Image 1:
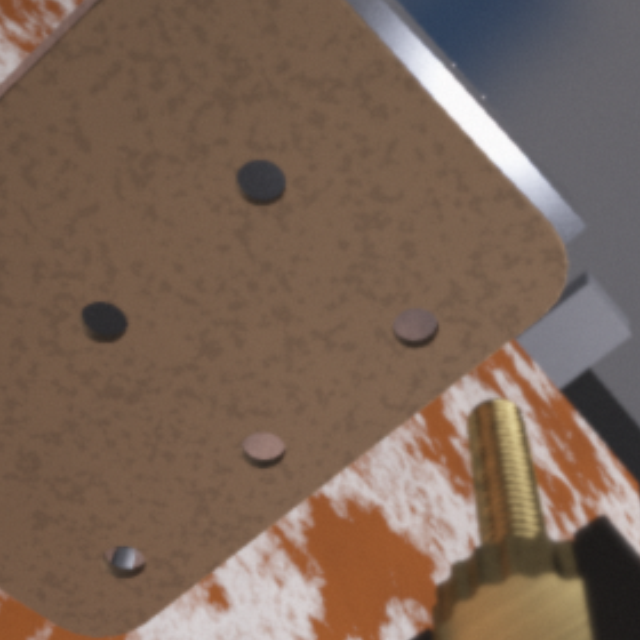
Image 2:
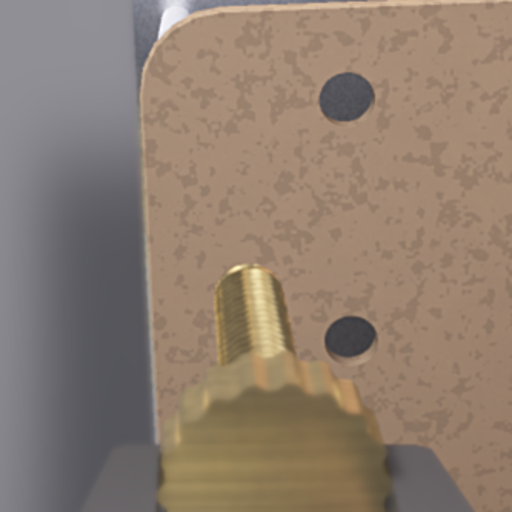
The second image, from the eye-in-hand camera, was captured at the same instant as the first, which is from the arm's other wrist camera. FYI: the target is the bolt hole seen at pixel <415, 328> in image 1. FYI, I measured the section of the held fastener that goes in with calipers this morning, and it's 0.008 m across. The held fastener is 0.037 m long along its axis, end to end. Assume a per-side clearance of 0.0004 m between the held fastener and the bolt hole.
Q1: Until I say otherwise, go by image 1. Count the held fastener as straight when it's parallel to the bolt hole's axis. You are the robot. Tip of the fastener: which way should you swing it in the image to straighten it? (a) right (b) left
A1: b
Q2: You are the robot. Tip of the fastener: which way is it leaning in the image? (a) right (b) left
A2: a
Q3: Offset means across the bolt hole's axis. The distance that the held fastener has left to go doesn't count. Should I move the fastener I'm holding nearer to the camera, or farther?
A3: I should move it farther.
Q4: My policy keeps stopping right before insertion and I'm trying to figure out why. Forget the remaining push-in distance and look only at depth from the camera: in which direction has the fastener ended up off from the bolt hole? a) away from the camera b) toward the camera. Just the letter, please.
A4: b
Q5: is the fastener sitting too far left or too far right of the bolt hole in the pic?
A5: too far right
